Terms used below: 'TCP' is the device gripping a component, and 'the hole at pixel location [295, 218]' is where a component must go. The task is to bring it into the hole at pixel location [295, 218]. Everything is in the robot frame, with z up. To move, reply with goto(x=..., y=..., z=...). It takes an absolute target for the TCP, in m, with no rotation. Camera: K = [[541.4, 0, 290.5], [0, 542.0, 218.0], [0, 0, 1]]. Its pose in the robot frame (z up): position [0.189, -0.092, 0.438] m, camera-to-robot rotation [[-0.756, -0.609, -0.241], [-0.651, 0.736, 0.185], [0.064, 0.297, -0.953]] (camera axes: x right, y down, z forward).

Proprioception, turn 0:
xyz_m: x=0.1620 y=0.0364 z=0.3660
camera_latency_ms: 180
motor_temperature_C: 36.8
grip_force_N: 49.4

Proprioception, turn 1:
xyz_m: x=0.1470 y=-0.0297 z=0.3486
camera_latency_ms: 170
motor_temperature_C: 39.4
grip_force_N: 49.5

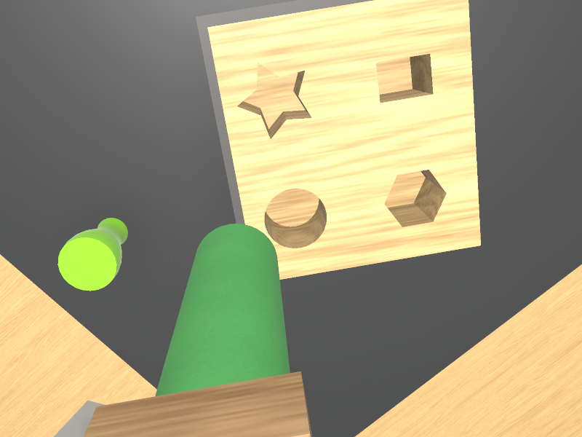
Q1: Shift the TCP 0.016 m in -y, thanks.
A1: goto(x=0.1470, y=-0.0457, z=0.3486)
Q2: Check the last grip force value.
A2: 49.5 N
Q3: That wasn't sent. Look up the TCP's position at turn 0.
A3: x=0.1620 y=0.0364 z=0.3660
